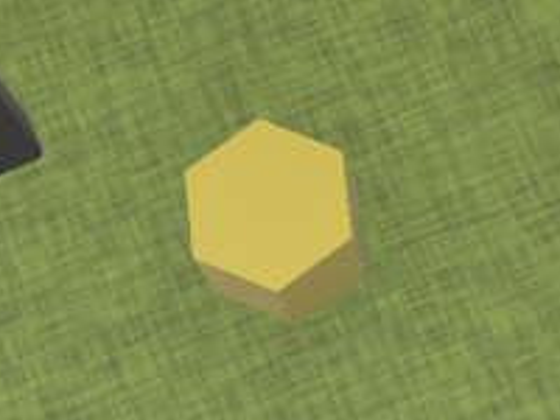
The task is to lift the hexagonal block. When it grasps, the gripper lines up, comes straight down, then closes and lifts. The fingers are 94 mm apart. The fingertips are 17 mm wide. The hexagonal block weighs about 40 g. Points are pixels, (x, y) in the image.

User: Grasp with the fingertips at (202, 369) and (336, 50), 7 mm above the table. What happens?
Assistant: It's held firmly, and lifts cleanly.
